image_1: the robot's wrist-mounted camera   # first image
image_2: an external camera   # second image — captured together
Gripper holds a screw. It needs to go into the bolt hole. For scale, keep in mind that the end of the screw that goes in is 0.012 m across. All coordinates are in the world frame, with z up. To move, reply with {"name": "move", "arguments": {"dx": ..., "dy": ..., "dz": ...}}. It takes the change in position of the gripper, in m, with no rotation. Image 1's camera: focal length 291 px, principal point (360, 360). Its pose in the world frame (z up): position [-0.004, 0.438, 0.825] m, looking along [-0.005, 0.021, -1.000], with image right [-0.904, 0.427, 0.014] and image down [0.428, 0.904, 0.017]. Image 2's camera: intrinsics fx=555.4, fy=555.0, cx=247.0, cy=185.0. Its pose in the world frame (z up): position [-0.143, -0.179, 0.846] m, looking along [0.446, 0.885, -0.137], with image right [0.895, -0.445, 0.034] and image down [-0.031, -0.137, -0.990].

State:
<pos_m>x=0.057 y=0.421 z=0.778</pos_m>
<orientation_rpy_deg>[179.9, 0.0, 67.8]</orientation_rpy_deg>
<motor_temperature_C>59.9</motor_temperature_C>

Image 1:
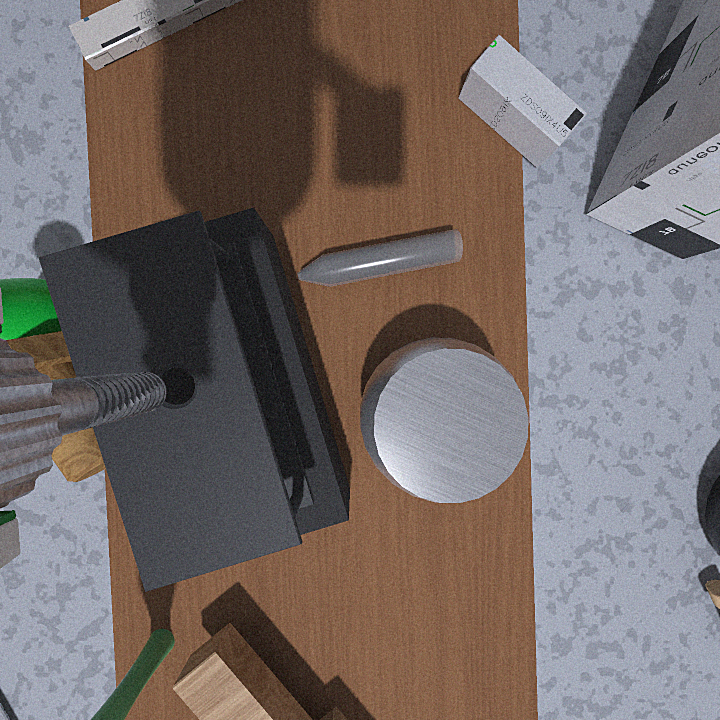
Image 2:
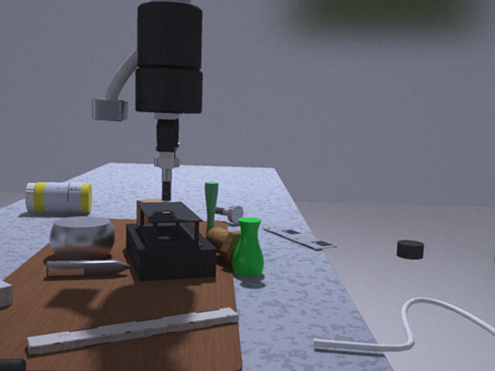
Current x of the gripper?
0.057
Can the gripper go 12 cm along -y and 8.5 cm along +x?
{"name": "move", "arguments": {"dx": 0.085, "dy": -0.120, "dz": 0.000}}
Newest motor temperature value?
59.9 C
